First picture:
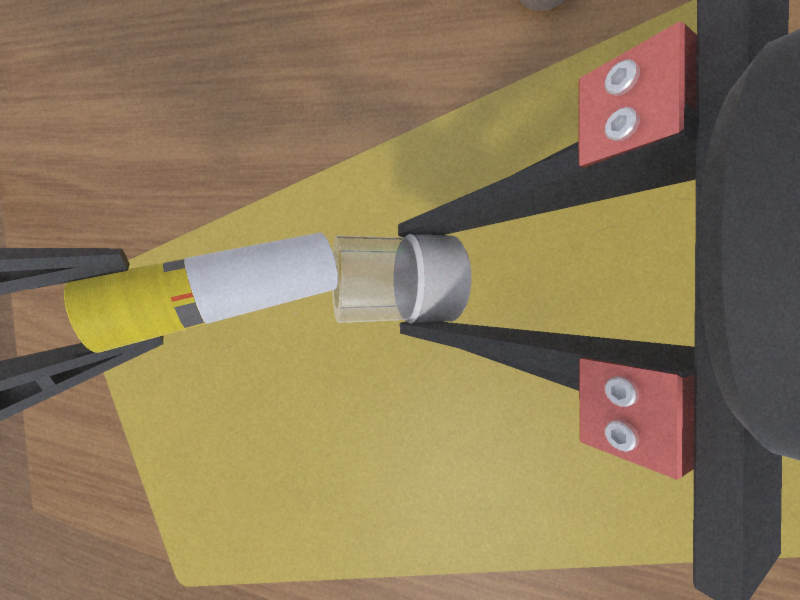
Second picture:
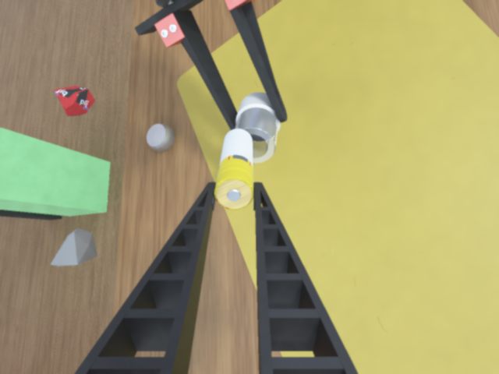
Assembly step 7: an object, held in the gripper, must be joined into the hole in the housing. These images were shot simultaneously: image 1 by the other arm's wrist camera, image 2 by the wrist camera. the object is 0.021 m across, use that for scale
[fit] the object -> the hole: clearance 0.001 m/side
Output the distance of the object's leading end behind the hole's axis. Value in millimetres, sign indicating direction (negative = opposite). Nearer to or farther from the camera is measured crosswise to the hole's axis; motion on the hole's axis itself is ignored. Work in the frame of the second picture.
-4.1

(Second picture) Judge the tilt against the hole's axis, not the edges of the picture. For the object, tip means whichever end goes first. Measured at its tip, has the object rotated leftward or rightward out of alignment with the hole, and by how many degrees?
Leftward, 4.9°

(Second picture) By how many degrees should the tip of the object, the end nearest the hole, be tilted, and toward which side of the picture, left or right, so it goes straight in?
4.9° to the right

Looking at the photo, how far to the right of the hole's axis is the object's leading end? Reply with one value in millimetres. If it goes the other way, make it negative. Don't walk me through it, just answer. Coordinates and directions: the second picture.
-11.5

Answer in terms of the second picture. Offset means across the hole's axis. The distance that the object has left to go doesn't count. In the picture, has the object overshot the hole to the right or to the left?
It has overshot to the left.

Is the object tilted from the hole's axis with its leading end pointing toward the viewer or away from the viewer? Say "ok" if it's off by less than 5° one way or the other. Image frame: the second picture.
away
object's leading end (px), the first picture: (327, 261)
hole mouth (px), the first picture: (336, 279)
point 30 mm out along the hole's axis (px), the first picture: (254, 280)
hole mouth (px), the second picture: (253, 146)
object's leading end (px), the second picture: (238, 142)
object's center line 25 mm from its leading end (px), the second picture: (237, 157)
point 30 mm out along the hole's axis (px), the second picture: (247, 173)
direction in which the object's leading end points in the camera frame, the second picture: [0.00, -0.54, 0.84]
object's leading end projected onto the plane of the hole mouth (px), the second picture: (239, 138)
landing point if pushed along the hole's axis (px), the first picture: (338, 261)
